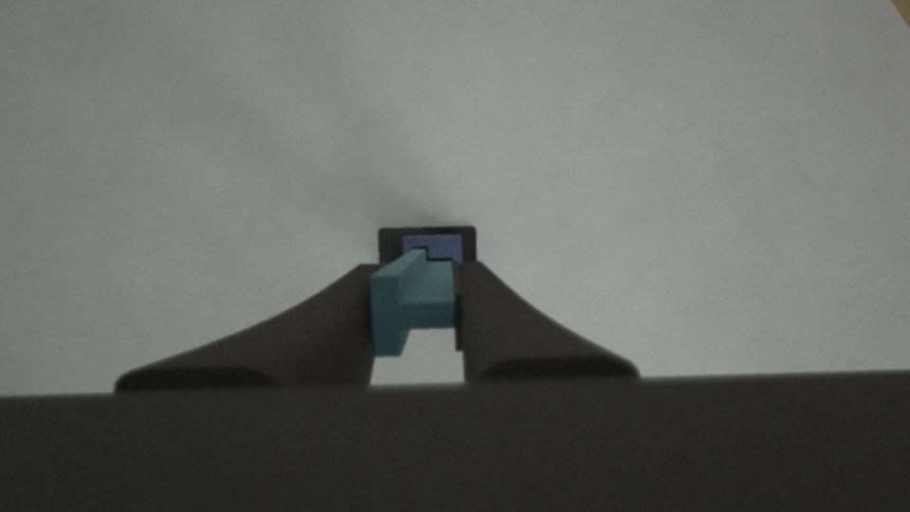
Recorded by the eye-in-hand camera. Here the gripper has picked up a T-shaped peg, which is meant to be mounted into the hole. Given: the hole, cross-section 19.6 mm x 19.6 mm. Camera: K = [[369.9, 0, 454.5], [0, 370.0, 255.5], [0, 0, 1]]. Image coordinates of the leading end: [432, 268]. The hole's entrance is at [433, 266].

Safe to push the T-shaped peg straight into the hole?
Yes. It's lined up and straight, so slide it straight in.
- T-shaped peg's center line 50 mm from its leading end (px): [426, 284]
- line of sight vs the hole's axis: 6 degrees
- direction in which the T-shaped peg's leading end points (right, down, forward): [-0.02, -0.08, 1.00]
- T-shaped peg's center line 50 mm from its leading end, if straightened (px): [426, 284]
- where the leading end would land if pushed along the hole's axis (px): [433, 266]
